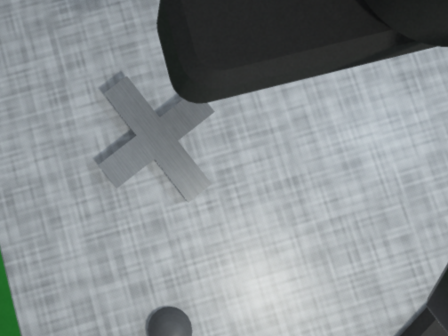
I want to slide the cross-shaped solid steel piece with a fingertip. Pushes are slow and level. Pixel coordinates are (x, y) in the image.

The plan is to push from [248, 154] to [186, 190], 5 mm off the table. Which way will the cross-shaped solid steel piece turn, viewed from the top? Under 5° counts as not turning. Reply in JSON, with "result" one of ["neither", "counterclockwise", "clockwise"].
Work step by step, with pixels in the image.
In the image, it goes mostly left.
The center of mass is at [156, 138].
The push's line passes below the center of mass.
Pushing left, below the center of mass, turns it clockwise.
Answer: {"result": "clockwise"}
